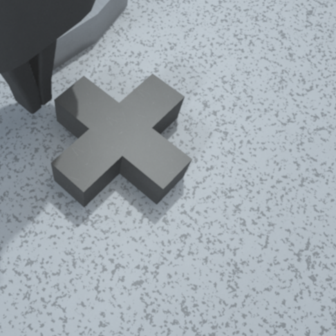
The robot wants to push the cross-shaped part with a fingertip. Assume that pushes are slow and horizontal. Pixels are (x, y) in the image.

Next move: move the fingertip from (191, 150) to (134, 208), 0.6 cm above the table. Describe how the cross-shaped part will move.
It slides, and turns clockwise by about 50° (seen from above).
